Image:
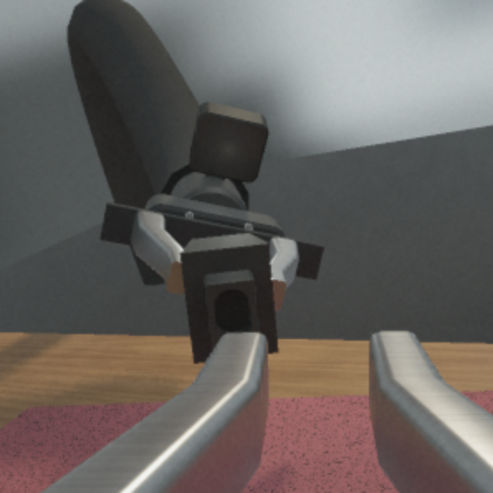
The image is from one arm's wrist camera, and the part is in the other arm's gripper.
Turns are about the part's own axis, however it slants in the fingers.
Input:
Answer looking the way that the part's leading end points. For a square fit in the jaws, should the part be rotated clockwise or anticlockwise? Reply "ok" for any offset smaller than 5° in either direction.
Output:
anticlockwise
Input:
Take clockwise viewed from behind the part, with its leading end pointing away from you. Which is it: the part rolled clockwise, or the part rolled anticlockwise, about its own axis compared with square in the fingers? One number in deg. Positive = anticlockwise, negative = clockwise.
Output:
-18.0
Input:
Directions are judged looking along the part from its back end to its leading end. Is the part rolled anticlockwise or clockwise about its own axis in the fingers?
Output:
clockwise
